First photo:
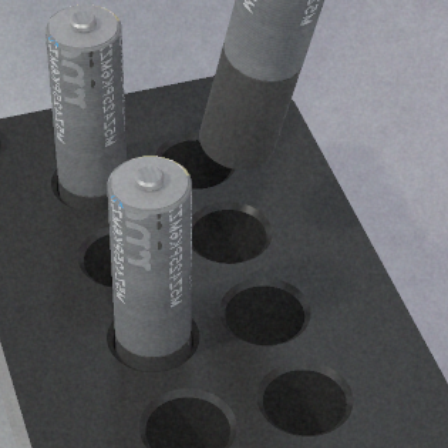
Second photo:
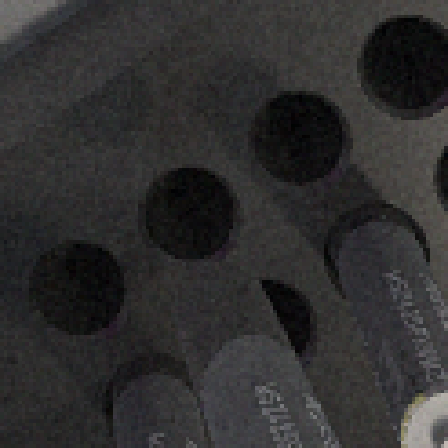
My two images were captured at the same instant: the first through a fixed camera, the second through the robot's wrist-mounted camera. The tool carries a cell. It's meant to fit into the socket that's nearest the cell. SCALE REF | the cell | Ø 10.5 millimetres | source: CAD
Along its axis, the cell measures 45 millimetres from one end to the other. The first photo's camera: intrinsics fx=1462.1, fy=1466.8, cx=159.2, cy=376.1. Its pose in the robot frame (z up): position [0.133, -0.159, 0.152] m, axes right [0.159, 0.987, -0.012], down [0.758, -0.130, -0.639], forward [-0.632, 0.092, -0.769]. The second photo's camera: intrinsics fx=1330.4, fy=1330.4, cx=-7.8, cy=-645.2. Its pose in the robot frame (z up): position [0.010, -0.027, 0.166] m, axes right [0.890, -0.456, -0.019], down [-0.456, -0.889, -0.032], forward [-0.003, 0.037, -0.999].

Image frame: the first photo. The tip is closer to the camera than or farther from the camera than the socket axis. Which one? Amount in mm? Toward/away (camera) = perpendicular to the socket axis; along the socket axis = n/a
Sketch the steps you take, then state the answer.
The first photo: tip at (236, 142), socket at (228, 232)
The second photo: tip at (220, 313), socket at (190, 217)
Let g be the gap along the axis, d the offset away from the first photo's camera, and s the offset to the right in the first photo
s ≈ 0.6 mm
In the first photo it looks 12.2 mm out along the axis: 0.71 g + 0.7 d = 12.2
In the second photo it looks 1.2 mm across the axis (right is positive): -1.0 d - 0.05 s = 1.2
Solving: g = 18.4 mm, d = -1.2 mm
Final answer: closer, 1.2 mm

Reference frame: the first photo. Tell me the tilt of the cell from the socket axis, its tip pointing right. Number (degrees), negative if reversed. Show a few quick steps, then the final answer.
Tip at (236, 142)
20 mm back along its center line: (269, 34)
If it were straight, that would be at (240, 21)
The difference has a component of 28.7 px right
At about 7.95 px/mm, that's 28.7 / 7.95 = 3.6 mm
Its rear end leans asin(3.6 / 20) = 10° that way, so its tip points left
Final answer: -10

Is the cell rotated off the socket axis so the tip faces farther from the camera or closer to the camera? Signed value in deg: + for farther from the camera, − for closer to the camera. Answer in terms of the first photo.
5
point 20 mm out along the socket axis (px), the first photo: (232, 127)
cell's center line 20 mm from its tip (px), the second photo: (261, 413)
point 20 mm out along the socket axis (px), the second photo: (213, 332)
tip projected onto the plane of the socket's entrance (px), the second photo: (198, 210)
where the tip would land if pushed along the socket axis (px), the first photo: (232, 238)
